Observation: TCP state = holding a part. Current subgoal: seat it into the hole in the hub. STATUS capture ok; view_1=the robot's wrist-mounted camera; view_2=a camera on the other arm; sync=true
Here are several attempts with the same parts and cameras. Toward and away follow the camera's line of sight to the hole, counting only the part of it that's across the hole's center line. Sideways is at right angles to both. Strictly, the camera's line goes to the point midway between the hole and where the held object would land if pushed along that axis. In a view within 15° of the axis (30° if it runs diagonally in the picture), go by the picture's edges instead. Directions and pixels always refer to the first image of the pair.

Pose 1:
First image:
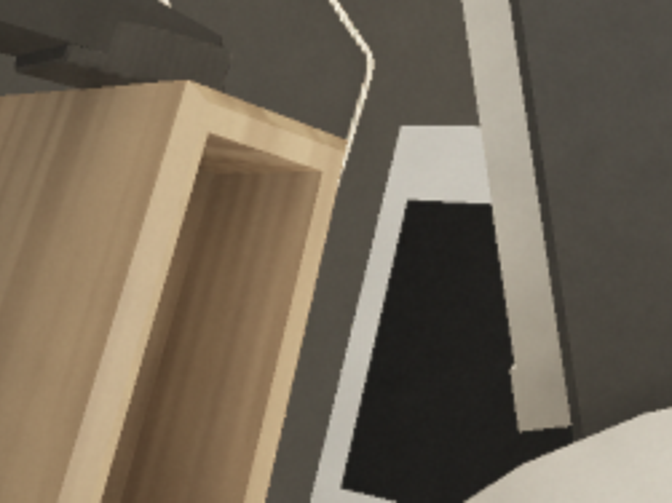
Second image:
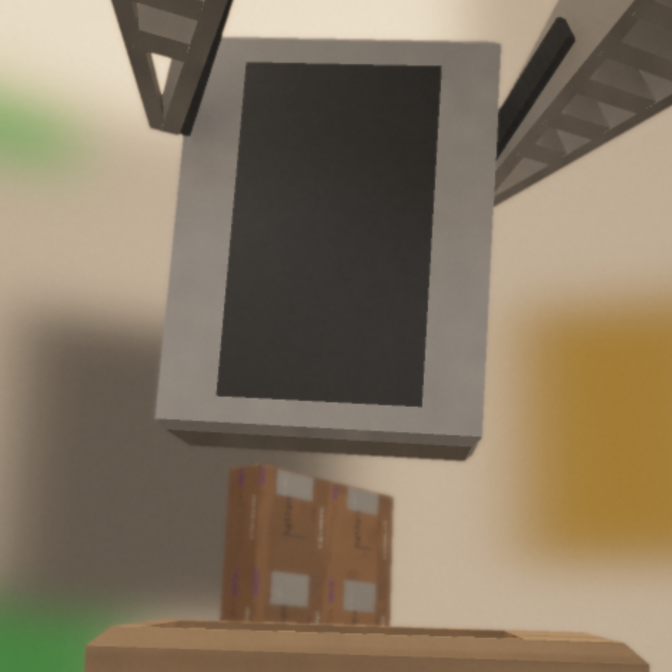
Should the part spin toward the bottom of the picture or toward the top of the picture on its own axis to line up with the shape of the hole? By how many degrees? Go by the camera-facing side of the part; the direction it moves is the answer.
0°

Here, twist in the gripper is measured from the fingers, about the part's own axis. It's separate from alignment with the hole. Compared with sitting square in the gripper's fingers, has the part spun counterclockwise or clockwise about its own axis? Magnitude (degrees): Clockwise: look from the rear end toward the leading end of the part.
29° clockwise

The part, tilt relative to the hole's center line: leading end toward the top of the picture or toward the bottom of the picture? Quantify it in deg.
2° up

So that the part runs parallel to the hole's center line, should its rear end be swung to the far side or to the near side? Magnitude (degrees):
0°

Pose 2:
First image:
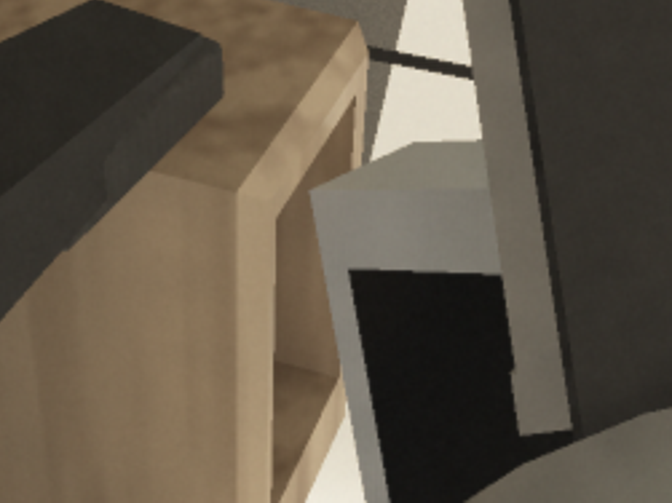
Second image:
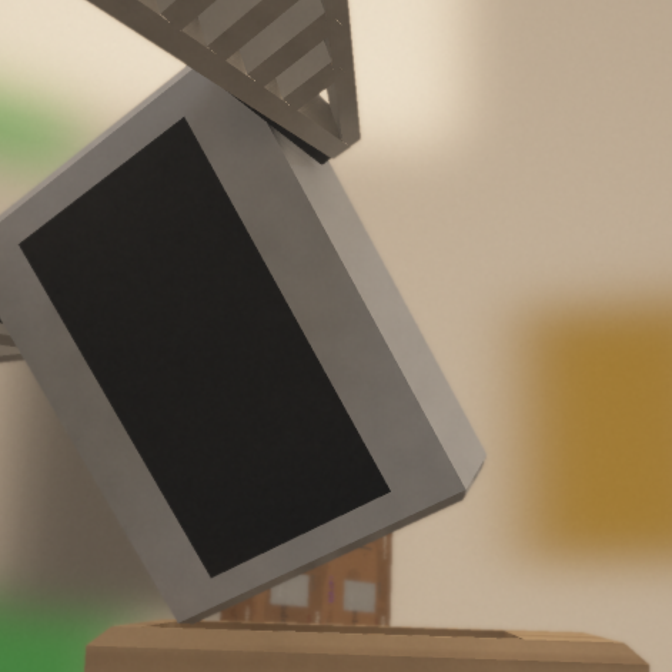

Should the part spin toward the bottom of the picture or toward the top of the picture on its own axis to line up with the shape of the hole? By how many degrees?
20° down

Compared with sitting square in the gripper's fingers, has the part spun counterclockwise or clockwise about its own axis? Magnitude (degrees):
3° counterclockwise

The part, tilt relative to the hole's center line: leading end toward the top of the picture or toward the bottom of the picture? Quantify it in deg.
7° down

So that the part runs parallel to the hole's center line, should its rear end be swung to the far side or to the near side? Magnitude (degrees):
32° to the far side

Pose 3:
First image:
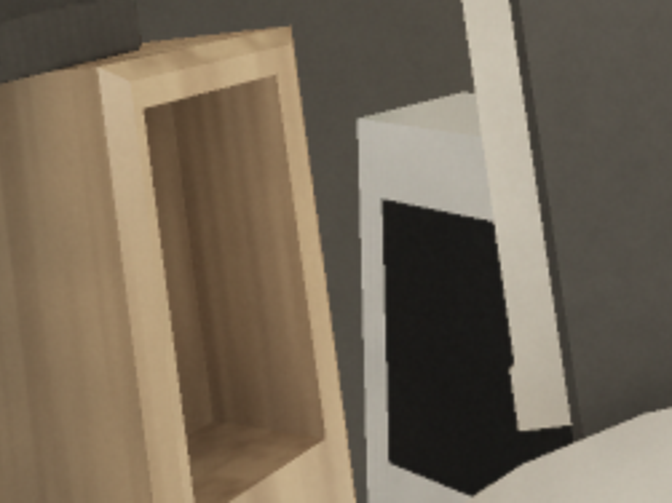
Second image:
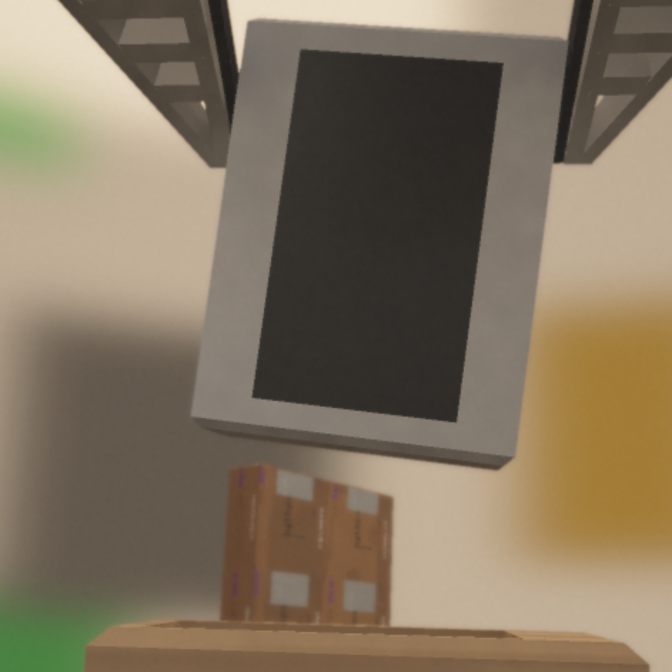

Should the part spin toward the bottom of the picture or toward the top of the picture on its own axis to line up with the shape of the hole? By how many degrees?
2° down

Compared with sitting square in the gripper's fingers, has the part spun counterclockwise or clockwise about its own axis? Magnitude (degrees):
3° clockwise

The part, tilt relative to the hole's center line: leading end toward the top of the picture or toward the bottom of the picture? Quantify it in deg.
8° up

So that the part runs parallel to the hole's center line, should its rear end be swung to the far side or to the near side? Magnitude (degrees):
2° to the far side

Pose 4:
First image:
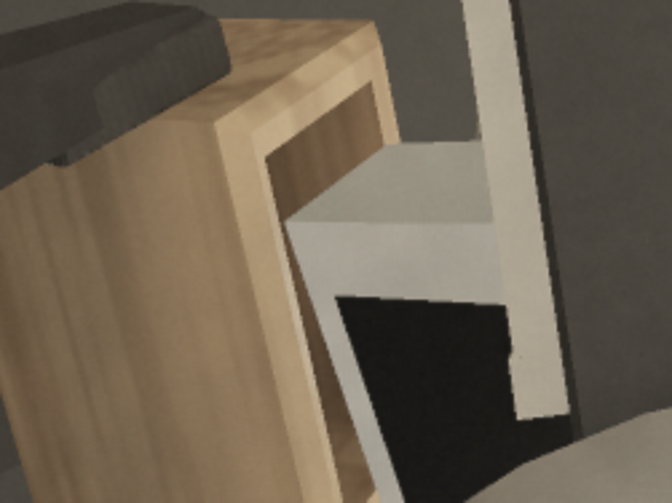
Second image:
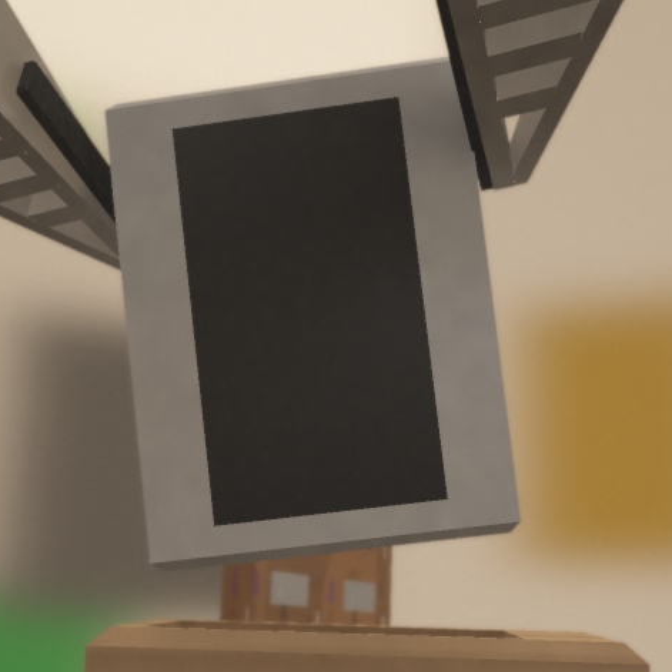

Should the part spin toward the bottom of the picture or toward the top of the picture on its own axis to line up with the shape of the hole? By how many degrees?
0°

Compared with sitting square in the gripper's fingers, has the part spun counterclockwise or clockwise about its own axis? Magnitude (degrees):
13° counterclockwise

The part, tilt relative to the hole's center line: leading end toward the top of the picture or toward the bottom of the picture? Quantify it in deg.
3° down

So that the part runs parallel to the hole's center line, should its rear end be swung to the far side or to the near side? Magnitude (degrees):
9° to the far side

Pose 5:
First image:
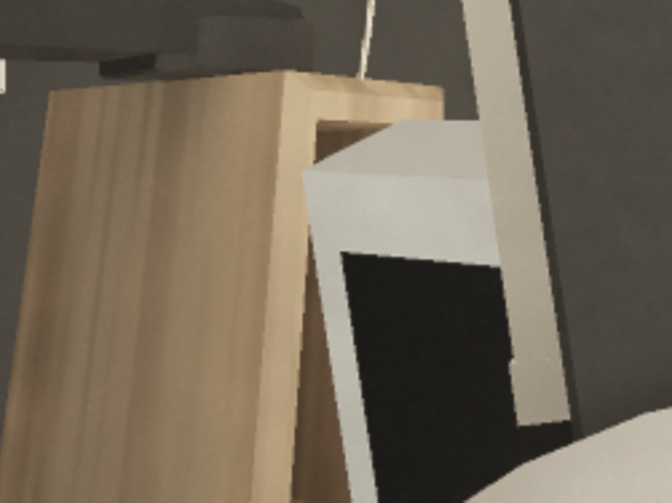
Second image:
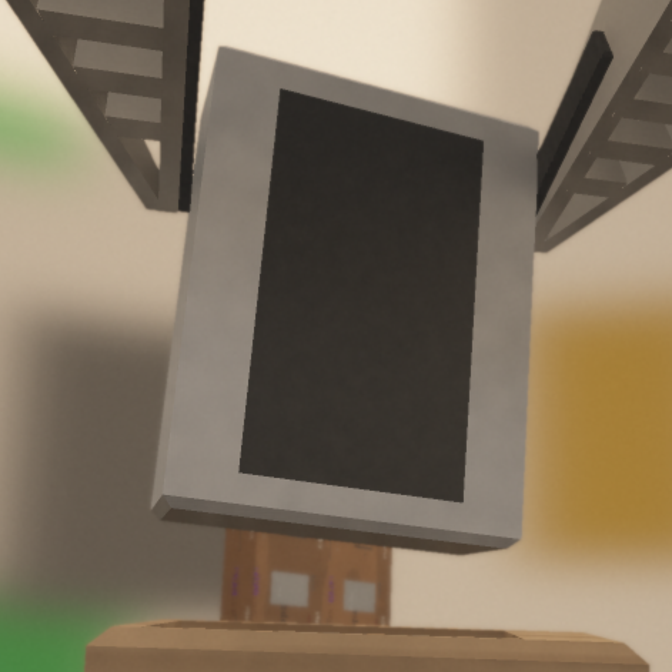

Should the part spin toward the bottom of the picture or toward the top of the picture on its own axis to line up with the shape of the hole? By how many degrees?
21° up

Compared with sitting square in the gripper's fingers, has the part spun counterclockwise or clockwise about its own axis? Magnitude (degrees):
5° counterclockwise

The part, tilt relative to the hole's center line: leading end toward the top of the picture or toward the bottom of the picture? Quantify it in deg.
2° up

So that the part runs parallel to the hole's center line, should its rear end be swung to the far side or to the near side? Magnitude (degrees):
4° to the near side
